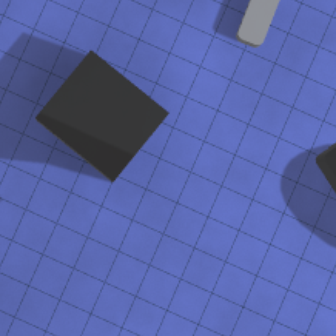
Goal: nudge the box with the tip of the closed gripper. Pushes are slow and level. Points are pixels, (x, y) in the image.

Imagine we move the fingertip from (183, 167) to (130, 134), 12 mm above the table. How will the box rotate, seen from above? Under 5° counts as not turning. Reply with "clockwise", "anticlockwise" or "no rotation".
no rotation
